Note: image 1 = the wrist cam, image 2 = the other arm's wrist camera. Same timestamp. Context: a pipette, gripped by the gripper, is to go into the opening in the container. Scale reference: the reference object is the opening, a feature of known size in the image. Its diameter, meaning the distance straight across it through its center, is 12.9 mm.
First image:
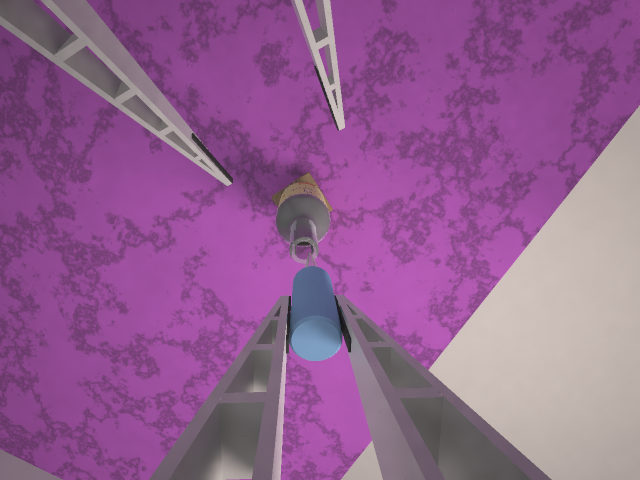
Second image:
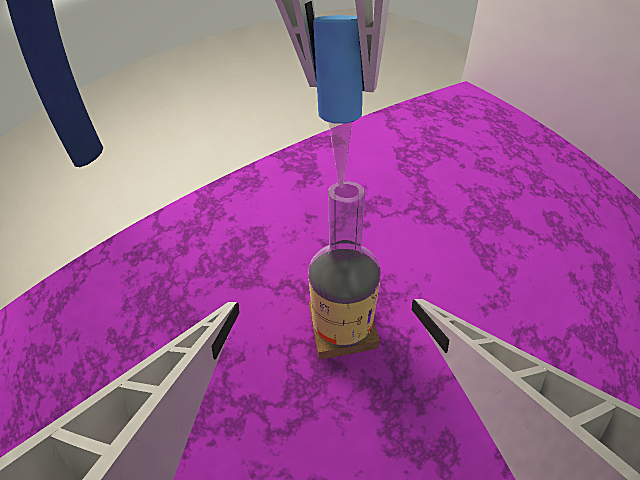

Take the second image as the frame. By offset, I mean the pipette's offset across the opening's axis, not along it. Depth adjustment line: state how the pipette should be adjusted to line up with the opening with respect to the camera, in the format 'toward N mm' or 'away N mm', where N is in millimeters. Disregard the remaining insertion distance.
toward 3.5 mm
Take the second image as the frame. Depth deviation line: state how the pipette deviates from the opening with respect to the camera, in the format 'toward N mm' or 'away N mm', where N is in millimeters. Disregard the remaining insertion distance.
away 3.5 mm
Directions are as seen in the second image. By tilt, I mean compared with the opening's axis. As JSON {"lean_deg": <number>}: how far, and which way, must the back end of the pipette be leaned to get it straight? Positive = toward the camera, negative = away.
{"lean_deg": -3}
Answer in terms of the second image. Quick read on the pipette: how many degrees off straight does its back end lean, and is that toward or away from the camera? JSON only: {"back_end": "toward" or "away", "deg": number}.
{"back_end": "toward", "deg": 3}
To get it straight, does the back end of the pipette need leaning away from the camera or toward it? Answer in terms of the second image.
Away from the camera
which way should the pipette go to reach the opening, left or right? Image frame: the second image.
right
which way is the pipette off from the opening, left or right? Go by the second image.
left
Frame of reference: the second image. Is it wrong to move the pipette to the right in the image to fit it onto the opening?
No
